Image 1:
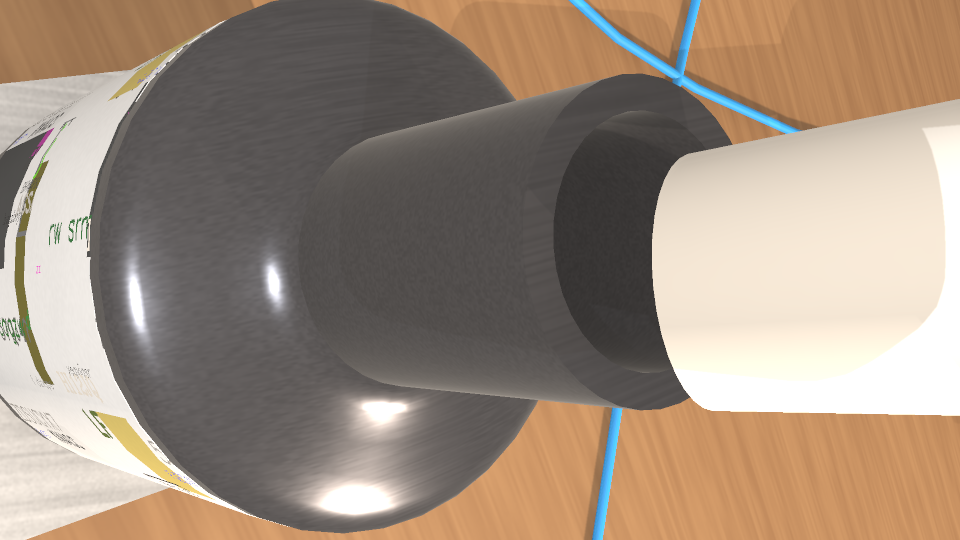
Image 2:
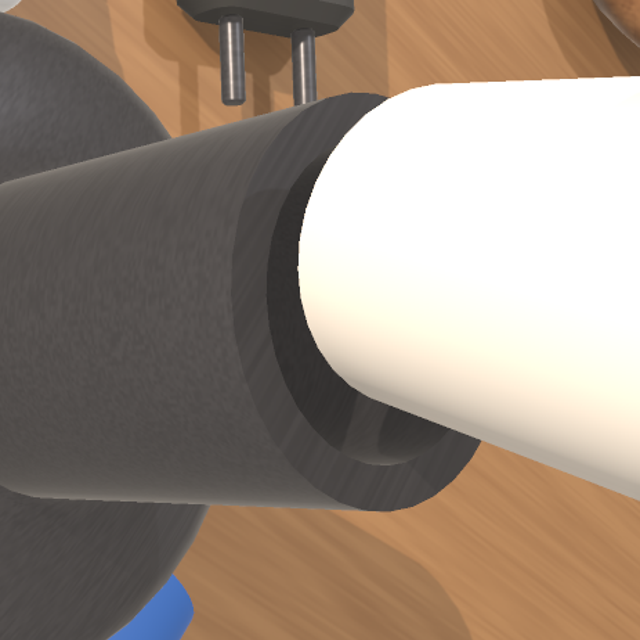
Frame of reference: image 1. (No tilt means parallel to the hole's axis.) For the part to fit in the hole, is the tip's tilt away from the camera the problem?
No
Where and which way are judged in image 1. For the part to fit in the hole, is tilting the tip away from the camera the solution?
Yes
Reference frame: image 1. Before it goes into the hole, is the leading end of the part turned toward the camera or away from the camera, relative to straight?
toward
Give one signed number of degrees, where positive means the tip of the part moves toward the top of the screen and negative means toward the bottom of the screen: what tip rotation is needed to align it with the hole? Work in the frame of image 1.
3
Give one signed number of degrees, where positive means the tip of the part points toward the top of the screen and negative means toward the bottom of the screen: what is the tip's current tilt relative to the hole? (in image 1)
-3
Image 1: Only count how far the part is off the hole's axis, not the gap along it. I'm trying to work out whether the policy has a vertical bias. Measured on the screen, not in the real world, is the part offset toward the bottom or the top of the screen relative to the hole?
Bottom
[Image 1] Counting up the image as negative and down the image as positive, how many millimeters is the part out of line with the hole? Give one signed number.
+3.7 mm
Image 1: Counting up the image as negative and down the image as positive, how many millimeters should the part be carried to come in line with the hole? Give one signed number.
-3.7 mm
